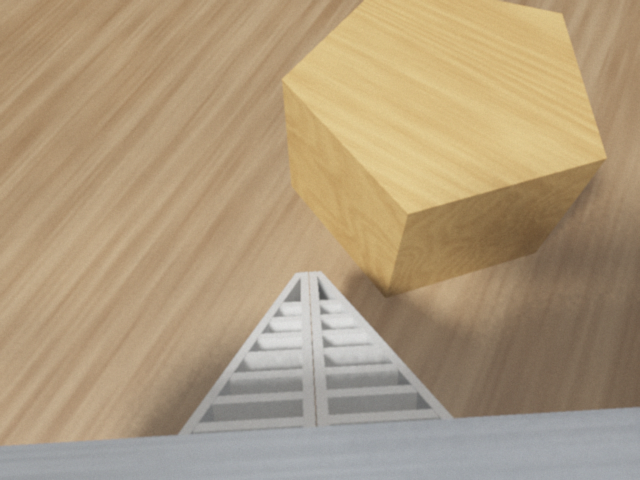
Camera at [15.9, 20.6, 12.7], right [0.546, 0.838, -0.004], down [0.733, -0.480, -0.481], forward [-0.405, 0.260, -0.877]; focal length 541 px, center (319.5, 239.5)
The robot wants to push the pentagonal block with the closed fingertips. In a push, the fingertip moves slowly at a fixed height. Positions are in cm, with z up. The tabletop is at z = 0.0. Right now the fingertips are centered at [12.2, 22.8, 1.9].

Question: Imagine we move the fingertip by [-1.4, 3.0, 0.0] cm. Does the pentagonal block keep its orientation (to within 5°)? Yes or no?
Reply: Yes

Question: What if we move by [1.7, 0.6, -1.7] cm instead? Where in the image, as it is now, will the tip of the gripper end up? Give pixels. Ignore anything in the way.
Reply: [373, 379]

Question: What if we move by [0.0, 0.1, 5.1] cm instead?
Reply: [309, 161]

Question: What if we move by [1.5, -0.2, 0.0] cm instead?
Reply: [339, 371]

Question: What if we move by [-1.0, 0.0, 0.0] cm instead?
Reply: [286, 273]

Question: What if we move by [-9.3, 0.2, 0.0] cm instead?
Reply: [138, 45]

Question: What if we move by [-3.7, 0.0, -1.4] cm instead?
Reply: [234, 216]

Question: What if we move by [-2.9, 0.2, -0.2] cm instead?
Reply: [254, 212]
